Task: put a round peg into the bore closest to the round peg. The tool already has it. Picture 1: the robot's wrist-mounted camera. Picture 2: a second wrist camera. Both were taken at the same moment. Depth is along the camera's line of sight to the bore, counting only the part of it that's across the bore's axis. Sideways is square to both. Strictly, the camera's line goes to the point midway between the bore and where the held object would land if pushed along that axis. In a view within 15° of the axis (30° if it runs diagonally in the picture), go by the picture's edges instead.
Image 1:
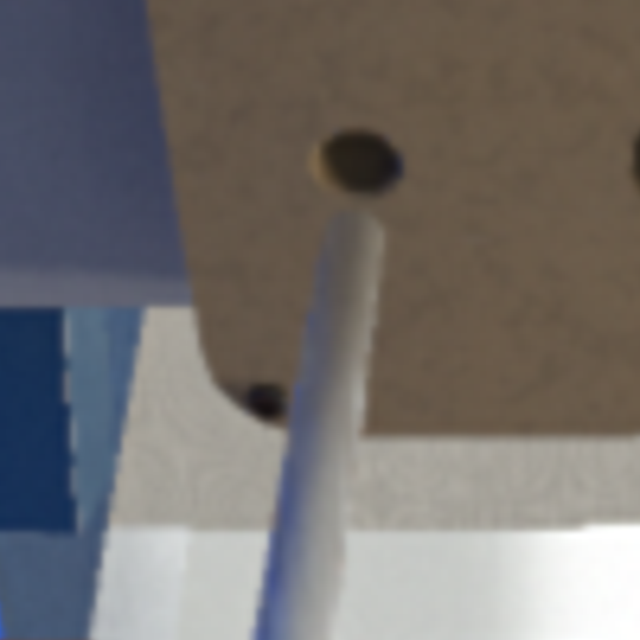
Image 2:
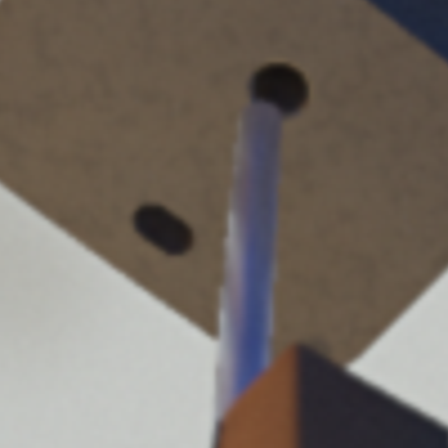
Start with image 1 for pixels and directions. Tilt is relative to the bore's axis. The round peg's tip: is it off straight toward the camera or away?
Away, by 11°.

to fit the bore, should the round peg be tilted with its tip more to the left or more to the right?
left

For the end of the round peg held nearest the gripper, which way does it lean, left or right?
left

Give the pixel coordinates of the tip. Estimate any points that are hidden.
(353, 236)

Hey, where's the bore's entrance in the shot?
(356, 165)

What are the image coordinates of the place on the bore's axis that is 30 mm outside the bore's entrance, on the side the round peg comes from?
(331, 432)

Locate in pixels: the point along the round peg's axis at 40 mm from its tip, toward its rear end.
(306, 553)

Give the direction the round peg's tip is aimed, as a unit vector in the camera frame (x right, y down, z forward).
[-0.03, -0.42, 0.91]

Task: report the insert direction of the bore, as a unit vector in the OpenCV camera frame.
[-0.03, -0.59, 0.81]

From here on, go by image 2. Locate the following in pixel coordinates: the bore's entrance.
(279, 90)

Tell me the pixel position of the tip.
(260, 119)

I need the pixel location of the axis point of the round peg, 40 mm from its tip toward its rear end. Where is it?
(243, 368)

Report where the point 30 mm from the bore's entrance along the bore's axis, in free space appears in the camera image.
(220, 219)

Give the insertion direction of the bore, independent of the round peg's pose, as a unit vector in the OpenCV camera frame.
[0.08, -0.39, 0.92]

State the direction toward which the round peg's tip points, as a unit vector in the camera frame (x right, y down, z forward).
[-0.08, -0.50, 0.86]

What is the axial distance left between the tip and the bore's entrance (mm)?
8.2 mm

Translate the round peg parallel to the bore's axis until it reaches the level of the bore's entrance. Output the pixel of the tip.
(274, 88)

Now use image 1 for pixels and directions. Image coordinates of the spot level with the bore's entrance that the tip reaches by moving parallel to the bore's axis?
(359, 170)
